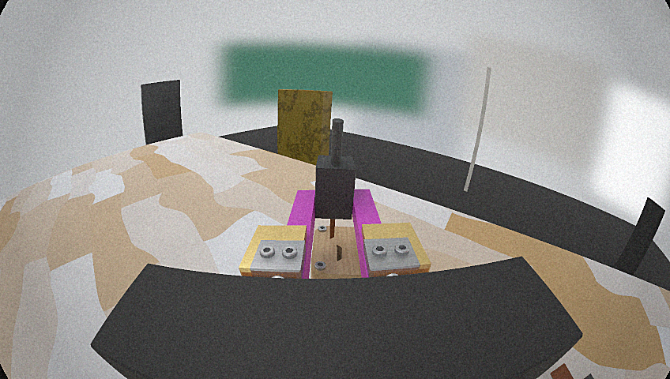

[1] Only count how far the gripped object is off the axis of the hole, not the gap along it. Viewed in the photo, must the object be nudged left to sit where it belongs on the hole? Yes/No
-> No
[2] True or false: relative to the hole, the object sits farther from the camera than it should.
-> True
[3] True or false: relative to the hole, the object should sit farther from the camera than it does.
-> False
